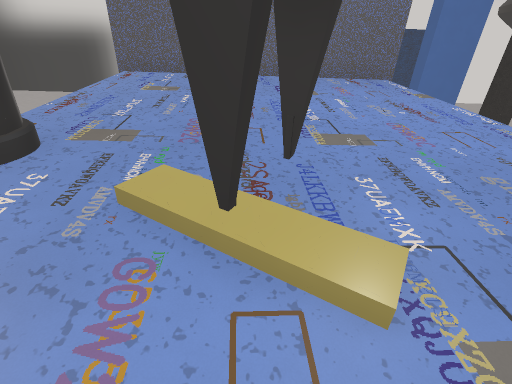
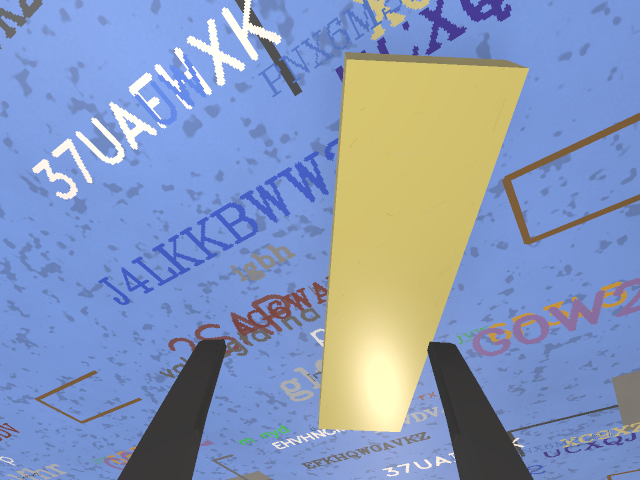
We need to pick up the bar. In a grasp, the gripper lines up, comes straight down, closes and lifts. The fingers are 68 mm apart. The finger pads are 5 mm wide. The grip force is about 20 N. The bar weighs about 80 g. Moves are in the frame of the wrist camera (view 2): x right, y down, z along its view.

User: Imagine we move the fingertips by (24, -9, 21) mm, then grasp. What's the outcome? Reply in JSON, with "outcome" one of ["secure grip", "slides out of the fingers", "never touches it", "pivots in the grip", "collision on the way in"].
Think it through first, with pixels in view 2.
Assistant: Open fingertips: (299, 303) and (471, 305)
Their height above the table: 3 mm
Way in: clear.
The fingers overlap it by 10 mm from their tips.
Width at the pads: 41 mm
Once gripped, the pads press on it head-on.
Weight: about 80 g
Center of mass: (381, 304), 4 mm horizontally from the middle of where it's gripped
The pads can hold that.
Answer: {"outcome": "secure grip"}

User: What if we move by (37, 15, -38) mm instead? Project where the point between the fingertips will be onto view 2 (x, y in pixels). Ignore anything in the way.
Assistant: (492, 461)

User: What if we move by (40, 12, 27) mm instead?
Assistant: (421, 353)

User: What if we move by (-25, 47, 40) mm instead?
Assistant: (269, 422)

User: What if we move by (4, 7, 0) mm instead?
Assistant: (336, 366)

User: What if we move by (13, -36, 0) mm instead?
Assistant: (364, 237)
